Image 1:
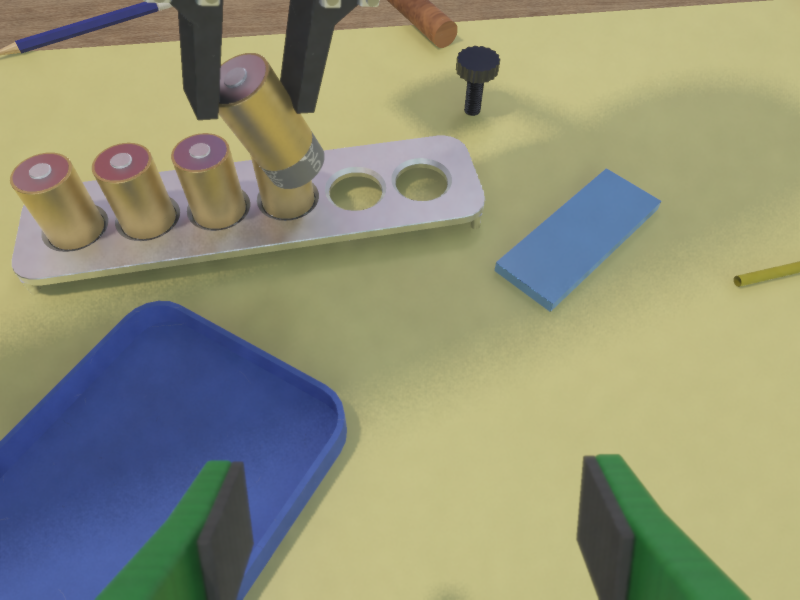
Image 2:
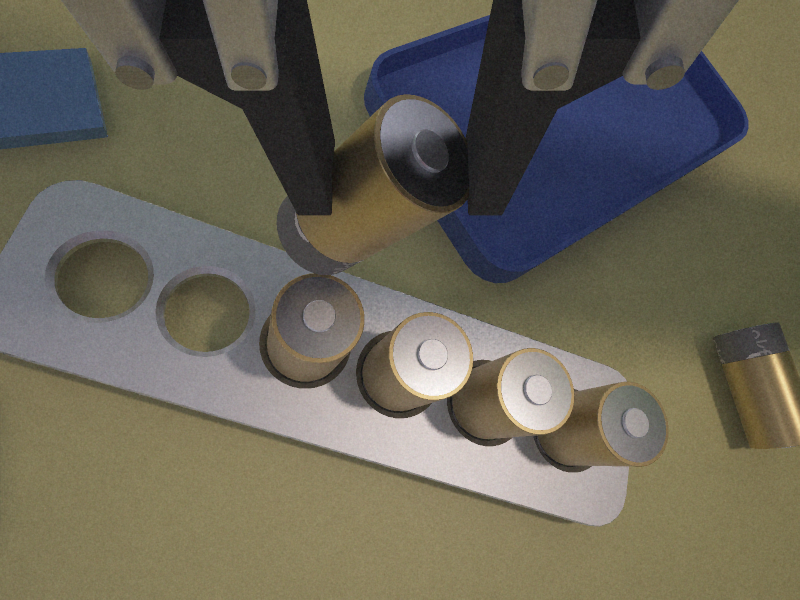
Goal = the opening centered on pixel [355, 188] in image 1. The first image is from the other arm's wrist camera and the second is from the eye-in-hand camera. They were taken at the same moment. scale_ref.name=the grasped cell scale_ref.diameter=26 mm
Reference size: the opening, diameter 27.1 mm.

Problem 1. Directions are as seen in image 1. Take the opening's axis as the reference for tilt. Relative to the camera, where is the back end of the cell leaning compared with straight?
Toward the camera
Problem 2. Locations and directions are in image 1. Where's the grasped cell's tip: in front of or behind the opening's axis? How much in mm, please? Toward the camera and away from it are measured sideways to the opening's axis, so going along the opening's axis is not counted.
23 mm in front
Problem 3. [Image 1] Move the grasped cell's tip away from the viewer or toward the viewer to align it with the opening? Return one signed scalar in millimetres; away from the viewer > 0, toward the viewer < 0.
23
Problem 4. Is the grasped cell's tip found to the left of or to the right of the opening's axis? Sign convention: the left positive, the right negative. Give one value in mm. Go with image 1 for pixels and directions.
26
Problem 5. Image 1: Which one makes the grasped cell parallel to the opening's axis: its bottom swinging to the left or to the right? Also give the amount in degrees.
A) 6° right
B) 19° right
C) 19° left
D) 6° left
C
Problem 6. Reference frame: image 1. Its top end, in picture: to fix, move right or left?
right
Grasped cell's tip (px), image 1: [297, 164]
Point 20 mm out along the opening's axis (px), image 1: [353, 158]
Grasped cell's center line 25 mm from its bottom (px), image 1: [269, 125]
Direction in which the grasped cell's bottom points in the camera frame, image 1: [0.30, 0.44, 0.85]
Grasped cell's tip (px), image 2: [320, 230]
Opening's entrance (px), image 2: [206, 310]
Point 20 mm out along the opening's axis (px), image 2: [201, 292]
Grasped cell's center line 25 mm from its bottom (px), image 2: [365, 197]
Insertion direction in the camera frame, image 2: [-0.27, 0.28, 0.92]
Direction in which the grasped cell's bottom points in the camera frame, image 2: [-0.57, 0.22, 0.79]
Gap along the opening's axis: 41 mm
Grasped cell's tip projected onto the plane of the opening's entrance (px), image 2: [305, 277]
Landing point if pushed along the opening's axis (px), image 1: [308, 228]
